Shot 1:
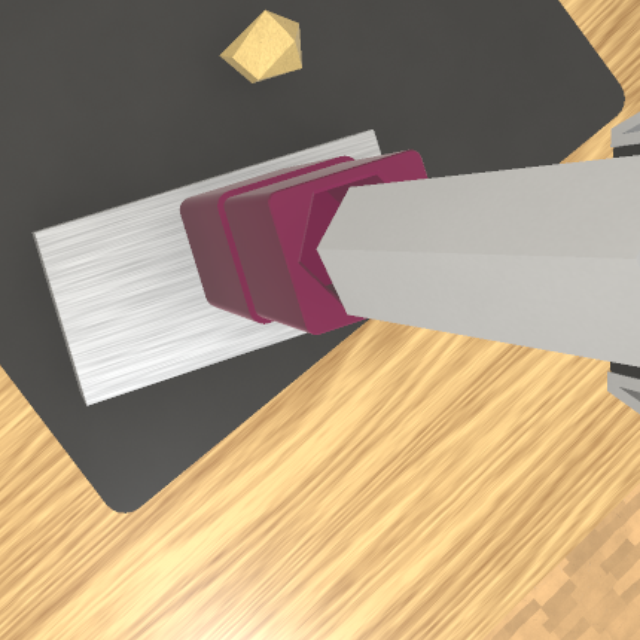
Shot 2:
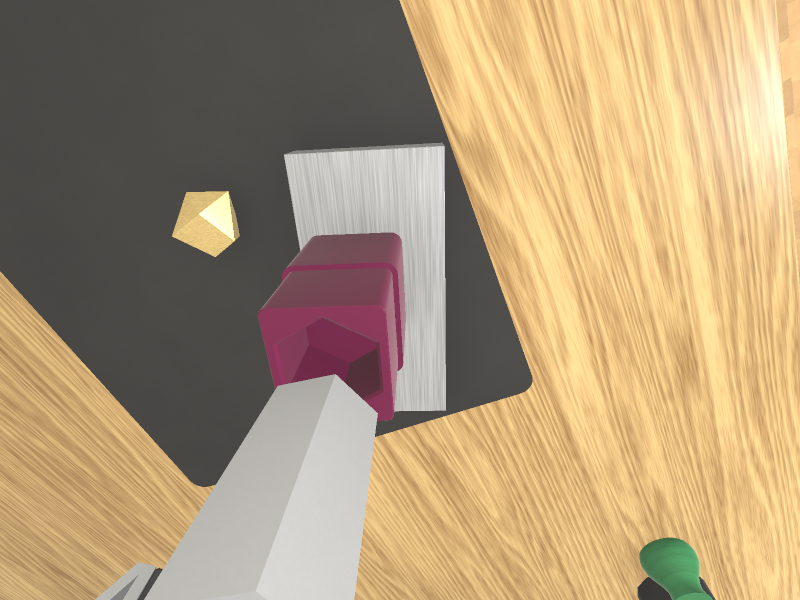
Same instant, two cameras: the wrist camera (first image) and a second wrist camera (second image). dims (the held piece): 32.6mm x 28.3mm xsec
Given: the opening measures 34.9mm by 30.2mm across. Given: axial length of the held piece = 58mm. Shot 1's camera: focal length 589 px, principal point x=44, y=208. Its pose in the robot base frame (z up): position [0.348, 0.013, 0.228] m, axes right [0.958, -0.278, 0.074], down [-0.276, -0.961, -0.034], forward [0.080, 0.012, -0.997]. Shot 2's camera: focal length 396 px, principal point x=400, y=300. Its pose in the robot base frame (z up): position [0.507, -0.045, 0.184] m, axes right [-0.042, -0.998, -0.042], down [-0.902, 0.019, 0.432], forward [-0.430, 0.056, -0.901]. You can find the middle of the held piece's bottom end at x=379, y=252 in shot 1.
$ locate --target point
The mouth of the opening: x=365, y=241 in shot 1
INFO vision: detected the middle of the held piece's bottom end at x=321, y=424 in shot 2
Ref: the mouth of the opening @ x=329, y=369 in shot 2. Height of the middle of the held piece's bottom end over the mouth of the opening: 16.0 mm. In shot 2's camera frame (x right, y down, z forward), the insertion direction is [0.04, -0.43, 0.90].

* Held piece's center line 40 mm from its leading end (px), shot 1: x=574, y=258
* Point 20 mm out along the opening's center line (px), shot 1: x=421, y=243
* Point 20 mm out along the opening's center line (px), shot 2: x=314, y=413
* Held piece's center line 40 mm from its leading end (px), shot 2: x=275, y=553
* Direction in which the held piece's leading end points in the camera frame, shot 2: [0.02, -0.29, 0.96]
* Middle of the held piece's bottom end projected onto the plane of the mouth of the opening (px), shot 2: x=332, y=388
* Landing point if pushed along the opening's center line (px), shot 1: x=339, y=249
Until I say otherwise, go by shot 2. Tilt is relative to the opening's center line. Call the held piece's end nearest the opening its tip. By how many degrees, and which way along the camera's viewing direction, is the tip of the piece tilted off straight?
9° away from the camera
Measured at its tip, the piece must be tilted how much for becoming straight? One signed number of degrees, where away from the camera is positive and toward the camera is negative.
-9°
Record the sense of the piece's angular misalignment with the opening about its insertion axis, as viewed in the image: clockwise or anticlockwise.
clockwise
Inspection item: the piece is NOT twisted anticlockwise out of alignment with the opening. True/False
True
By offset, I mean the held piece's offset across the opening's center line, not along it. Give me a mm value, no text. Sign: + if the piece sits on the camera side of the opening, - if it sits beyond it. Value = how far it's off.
-6.8
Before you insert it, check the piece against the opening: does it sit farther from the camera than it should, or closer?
Farther
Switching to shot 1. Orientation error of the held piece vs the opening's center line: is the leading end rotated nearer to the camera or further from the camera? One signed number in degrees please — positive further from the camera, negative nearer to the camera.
-9
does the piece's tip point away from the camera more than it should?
no
